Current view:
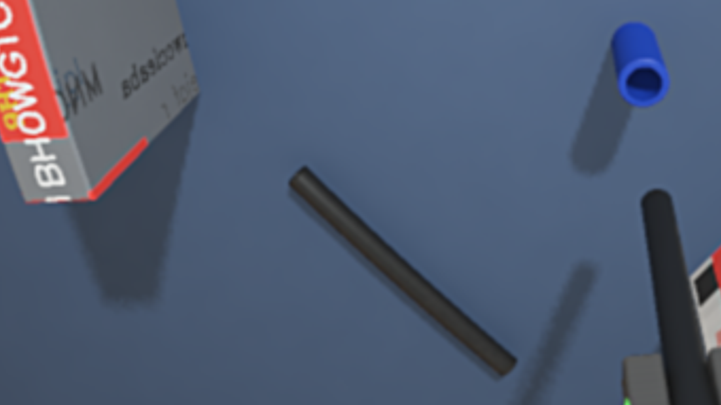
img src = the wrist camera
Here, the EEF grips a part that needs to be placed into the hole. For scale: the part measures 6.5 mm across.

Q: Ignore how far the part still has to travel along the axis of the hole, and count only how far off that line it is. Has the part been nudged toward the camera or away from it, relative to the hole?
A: Away from it
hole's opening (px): [644, 84]
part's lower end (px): [656, 202]
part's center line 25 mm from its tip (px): [669, 272]
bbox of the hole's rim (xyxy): [625, 66, 662, 101]
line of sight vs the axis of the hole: 23°
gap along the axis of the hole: 9.0 mm
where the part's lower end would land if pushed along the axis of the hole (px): [652, 181]
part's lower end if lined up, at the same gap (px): [648, 101]
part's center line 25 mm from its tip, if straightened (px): [670, 272]
